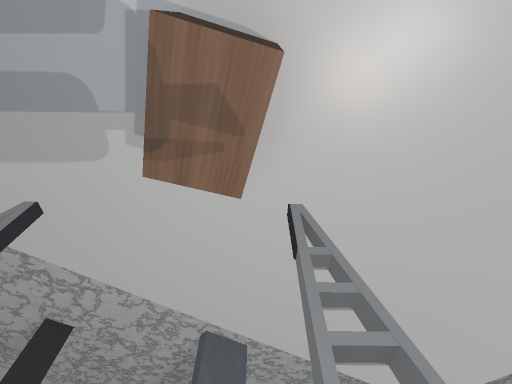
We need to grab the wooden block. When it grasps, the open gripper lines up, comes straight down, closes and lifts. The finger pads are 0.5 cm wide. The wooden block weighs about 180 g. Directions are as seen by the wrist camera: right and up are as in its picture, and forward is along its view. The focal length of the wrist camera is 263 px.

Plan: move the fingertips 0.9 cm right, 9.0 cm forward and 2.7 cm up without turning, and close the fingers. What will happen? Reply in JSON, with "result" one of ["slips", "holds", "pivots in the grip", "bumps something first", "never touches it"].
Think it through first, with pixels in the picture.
Open fingertips: (154, 162) and (285, 163)
Their height above the table: 2.4 cm
Way in: clear.
The fingers overlap it by 3.0 cm from their tips.
They meet a corner or a slope.
That's too steep for friction to hold.
Answer: {"result": "slips"}

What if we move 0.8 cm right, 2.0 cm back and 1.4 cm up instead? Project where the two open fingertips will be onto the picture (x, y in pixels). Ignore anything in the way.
(12, 165) and (319, 168)
